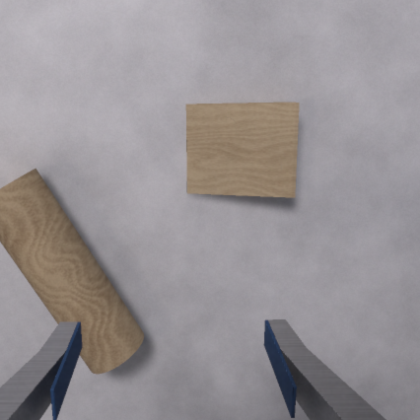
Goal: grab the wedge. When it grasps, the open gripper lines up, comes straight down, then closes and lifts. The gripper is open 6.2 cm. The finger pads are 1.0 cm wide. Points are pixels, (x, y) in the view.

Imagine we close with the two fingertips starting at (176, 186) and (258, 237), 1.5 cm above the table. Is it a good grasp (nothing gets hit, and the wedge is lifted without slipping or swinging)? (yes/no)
no
